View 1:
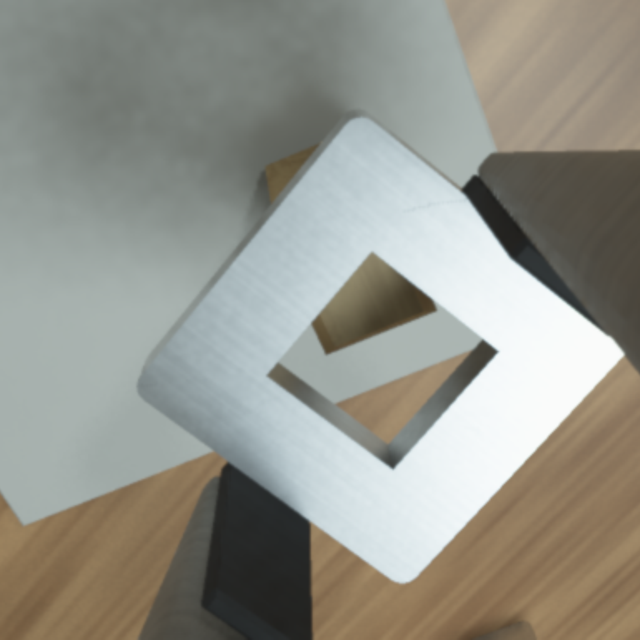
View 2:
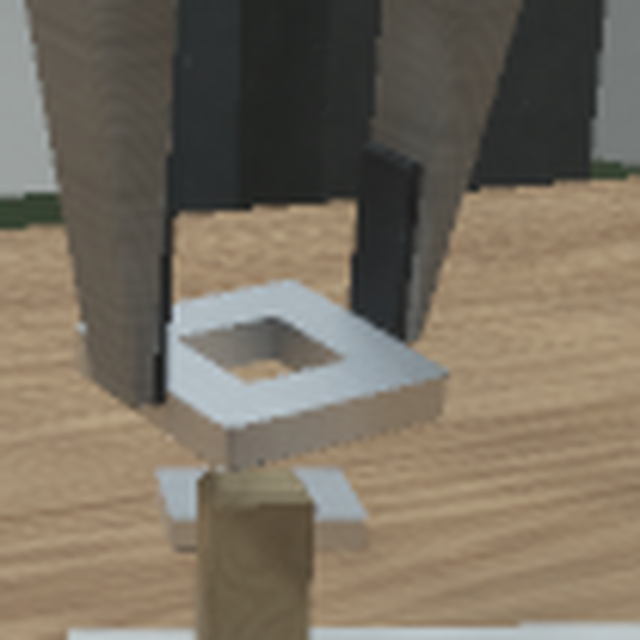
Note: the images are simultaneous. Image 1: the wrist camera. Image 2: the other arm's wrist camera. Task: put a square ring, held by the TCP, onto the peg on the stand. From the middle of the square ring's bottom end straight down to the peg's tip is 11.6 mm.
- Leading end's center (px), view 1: [378, 342]
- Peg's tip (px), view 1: [362, 291]
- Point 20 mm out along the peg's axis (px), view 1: [390, 383]
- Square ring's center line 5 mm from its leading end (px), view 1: [381, 358]
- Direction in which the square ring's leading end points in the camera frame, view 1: [0.00, -0.25, 0.97]
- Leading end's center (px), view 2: [258, 393]
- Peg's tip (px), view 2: [255, 479]
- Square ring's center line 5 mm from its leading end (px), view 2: [260, 358]
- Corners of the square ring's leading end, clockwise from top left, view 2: [71, 369], [288, 321], [448, 418], [223, 475]
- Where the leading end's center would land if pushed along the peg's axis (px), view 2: [255, 478]
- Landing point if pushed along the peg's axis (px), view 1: [363, 291]
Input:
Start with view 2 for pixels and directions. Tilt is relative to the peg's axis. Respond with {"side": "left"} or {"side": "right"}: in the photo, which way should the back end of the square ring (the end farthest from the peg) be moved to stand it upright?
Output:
{"side": "left"}
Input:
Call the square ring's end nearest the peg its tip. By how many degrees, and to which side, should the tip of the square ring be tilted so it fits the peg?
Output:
2° to the right
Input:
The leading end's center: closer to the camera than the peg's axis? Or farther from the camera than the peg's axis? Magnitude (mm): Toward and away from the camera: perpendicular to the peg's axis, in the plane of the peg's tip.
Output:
0 mm
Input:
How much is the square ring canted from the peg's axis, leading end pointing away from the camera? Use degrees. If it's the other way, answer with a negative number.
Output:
11
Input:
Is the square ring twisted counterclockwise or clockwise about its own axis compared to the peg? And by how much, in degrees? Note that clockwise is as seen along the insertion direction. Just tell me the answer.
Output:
Counterclockwise, 29 degrees
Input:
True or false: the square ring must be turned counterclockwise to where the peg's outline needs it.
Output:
False
